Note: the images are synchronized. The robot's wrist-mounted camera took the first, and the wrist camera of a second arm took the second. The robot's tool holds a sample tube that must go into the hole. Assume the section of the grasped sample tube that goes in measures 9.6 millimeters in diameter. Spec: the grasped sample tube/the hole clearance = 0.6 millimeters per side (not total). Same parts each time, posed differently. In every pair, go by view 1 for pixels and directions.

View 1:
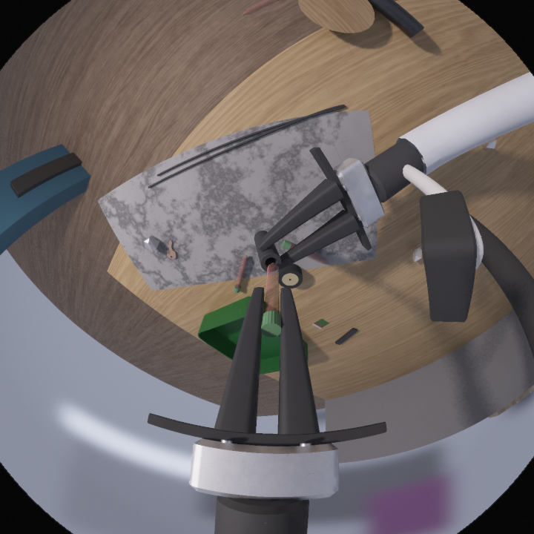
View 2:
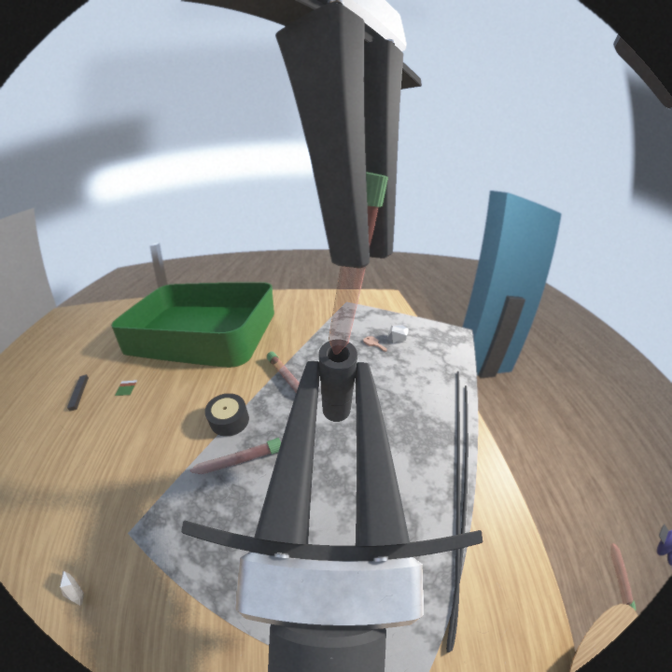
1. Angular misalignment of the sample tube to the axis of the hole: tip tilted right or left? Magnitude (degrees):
Right, 10 degrees
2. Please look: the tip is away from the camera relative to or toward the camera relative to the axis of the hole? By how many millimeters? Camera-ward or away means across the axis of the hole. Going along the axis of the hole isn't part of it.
Away, 0.6 mm
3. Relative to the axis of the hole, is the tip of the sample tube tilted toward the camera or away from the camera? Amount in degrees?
Away, 4 degrees
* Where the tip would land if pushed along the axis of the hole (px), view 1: (272, 263)
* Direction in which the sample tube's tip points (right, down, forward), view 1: [0.05, -0.47, 0.88]
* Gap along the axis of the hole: 1.7 mm

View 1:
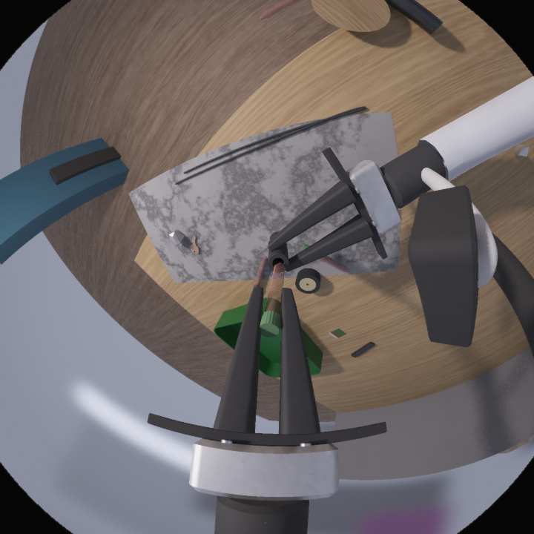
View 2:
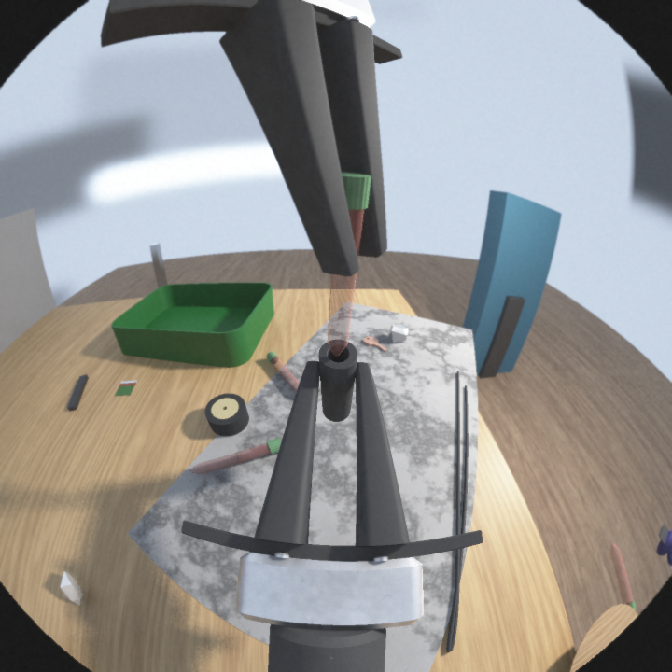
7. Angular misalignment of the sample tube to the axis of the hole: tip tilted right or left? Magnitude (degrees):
Right, 6 degrees
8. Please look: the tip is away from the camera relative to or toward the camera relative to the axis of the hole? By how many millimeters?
Toward, 0.1 mm
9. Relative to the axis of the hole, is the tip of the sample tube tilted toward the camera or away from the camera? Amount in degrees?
0 degrees
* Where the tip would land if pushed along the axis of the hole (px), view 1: (280, 263)
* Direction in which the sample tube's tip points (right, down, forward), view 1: [0.14, -0.48, 0.87]
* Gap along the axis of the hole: 0.8 mm

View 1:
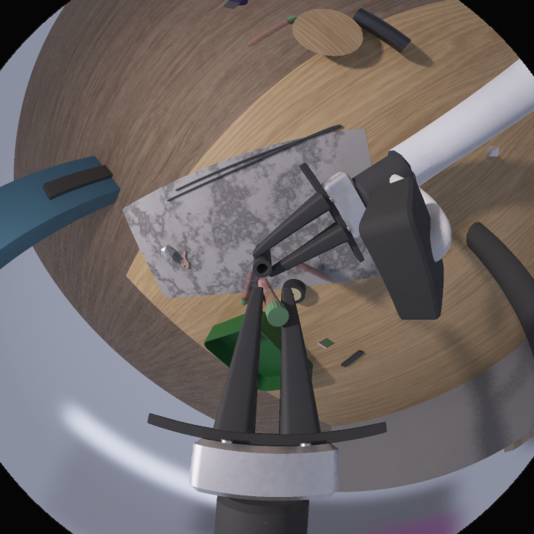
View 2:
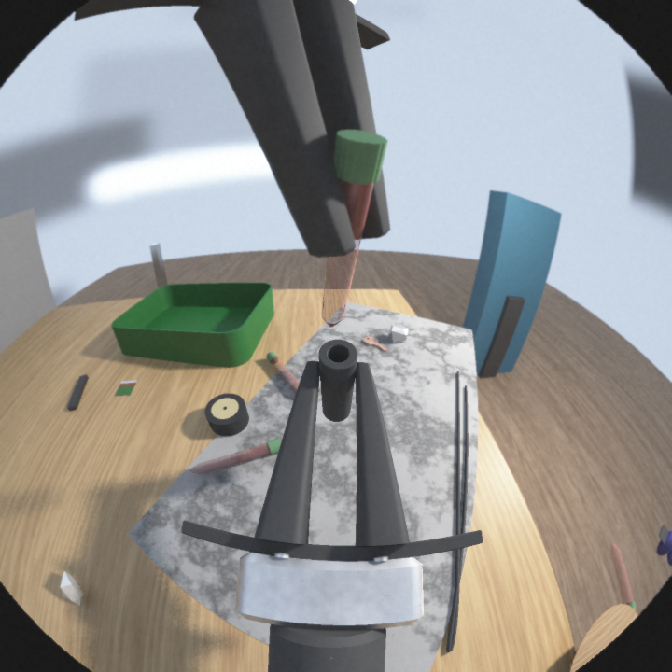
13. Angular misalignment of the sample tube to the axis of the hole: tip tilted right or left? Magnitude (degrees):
Left, 6 degrees
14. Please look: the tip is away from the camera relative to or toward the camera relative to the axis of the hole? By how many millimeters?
Away, 4.6 mm
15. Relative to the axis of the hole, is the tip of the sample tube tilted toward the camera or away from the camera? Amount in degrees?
Away, 12 degrees
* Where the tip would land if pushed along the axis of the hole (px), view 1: (262, 273)
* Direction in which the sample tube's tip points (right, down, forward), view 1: [-0.12, -0.17, 0.98]
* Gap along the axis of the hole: 16.8 mm

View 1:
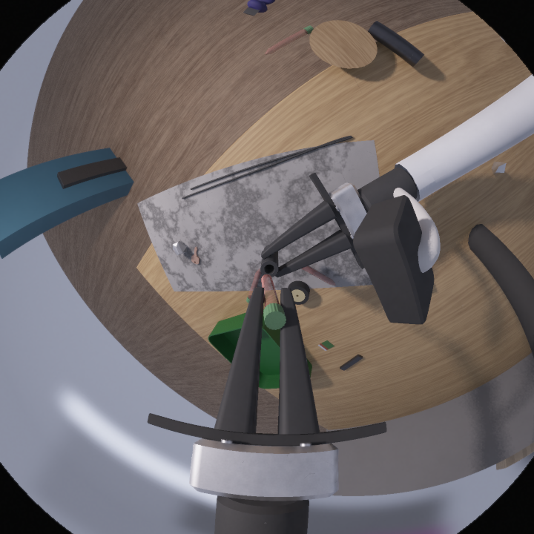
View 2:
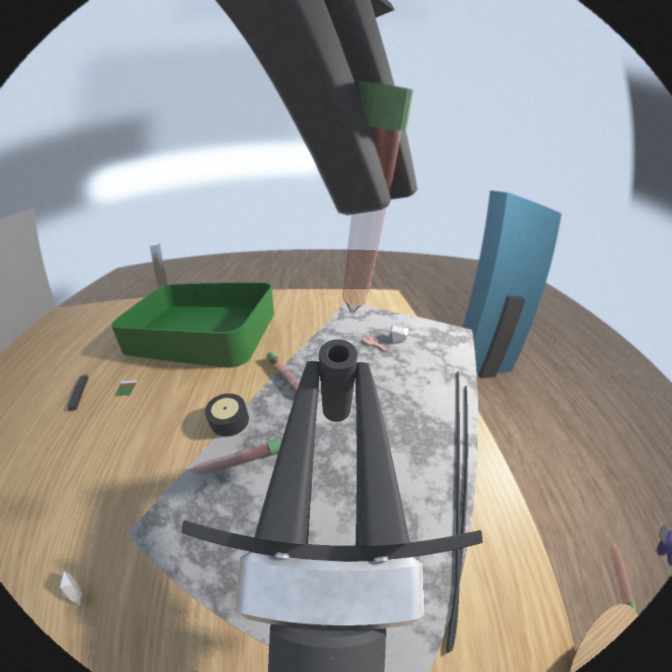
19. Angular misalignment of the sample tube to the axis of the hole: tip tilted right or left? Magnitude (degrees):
Left, 5 degrees
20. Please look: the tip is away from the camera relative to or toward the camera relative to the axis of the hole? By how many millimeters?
Toward, 4.8 mm
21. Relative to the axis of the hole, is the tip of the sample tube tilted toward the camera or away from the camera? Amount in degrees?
Away, 8 degrees
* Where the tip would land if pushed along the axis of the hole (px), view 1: (267, 264)
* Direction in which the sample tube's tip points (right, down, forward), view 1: [-0.06, -0.25, 0.97]
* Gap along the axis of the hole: 29.4 mm
